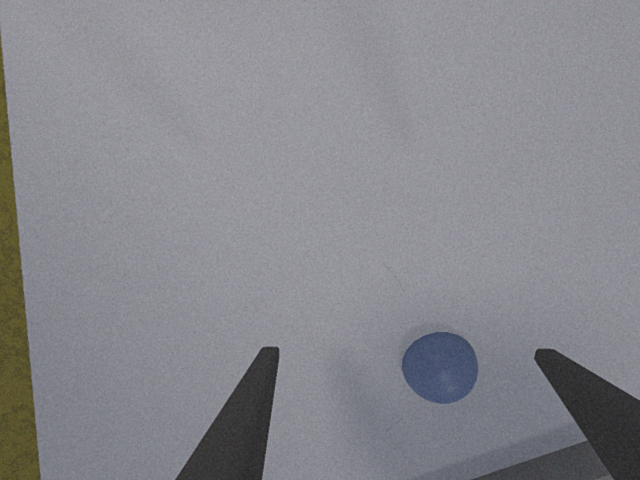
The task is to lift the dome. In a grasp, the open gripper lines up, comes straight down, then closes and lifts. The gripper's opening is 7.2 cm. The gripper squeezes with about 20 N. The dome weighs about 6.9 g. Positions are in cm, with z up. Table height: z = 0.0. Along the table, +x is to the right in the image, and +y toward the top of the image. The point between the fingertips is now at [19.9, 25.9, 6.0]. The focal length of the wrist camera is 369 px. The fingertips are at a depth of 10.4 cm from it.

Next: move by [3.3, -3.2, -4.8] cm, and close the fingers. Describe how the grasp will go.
The fingers miss it, and close on air.

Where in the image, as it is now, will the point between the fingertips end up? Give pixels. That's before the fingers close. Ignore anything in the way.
[453, 347]
